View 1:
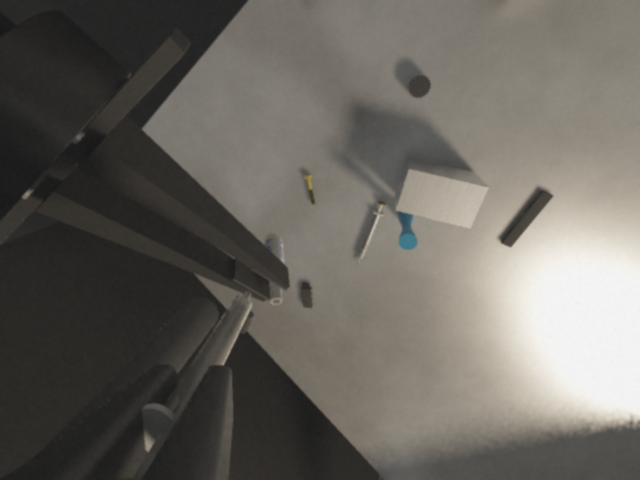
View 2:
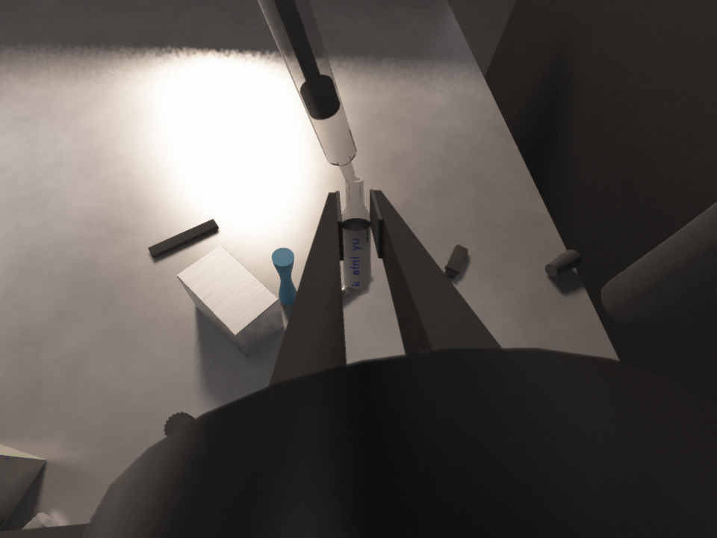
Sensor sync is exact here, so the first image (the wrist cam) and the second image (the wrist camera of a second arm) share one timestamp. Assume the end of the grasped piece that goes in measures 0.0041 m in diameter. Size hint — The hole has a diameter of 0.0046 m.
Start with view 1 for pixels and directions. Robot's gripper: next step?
Tilt the grasped piece's back end 10° right and 33° away from the camera, pivoting on its tip. Move the grasped piece 15 mm right and 21 mm away from the camera. Then push it straight in.
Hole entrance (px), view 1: (276, 301)
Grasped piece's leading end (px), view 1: (247, 294)
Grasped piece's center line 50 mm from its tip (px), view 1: (217, 348)
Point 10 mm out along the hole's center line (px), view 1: (277, 316)
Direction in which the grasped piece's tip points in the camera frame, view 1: [0.00, -0.18, 0.98]
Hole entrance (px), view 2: (354, 179)
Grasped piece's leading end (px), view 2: (351, 179)
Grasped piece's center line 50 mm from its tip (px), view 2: (290, 17)
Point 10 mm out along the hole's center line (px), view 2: (353, 152)
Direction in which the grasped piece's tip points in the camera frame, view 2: [0.22, 0.42, 0.88]
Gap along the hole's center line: 8 mm
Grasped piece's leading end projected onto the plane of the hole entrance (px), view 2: (351, 204)
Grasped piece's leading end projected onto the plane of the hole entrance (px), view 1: (248, 280)
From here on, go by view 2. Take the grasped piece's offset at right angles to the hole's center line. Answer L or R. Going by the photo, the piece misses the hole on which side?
L
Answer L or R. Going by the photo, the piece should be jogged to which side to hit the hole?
R
